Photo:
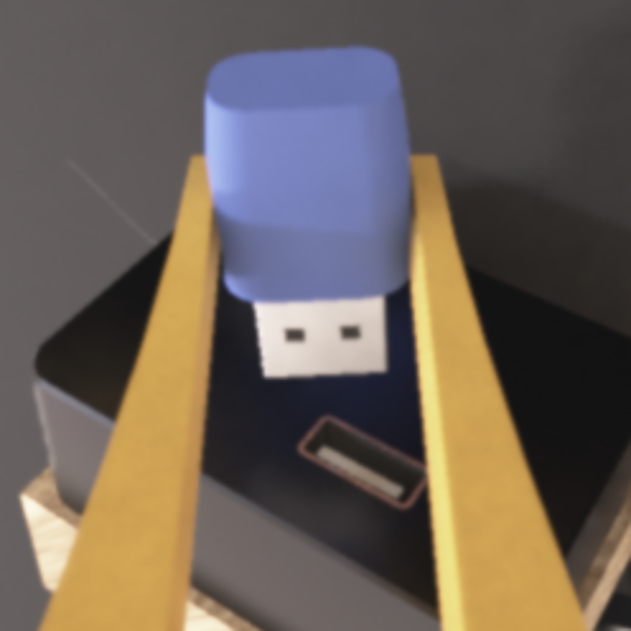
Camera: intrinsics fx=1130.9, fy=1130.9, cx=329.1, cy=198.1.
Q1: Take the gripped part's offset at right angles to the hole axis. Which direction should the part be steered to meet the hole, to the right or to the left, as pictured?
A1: It should be steered to the right.
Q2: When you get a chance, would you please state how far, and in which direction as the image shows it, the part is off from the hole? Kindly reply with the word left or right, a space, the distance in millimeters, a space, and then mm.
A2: left 4 mm
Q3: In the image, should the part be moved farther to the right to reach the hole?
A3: Yes
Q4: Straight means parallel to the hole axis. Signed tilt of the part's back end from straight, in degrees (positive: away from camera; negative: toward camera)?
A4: +3°
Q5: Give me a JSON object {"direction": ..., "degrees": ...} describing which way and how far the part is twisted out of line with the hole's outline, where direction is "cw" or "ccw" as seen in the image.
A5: {"direction": "ccw", "degrees": 34}
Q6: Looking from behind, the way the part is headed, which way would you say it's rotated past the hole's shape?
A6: Counterclockwise.
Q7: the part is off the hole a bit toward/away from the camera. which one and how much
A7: away, 4 mm
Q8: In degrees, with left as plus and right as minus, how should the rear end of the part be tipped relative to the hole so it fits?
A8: -5°
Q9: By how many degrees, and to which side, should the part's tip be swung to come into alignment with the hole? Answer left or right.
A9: 5 degrees, left
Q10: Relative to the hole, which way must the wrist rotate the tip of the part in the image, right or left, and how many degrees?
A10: Left, 5 degrees
